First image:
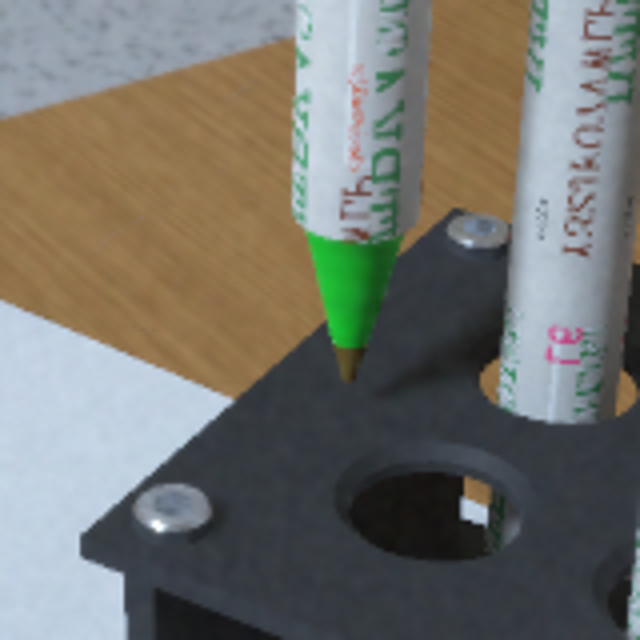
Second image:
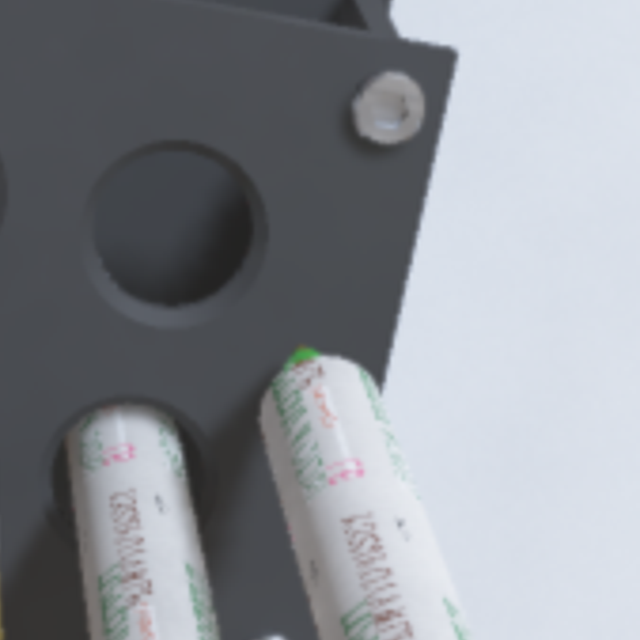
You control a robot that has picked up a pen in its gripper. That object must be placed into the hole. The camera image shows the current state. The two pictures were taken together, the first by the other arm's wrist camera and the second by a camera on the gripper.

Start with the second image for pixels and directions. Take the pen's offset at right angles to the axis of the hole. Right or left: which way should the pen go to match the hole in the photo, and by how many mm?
Left, 8.3 mm
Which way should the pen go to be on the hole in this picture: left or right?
left
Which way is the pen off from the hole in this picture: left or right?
right
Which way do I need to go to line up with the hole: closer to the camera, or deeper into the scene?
Closer to the camera.
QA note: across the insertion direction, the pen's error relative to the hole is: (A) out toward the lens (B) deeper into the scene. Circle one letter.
B
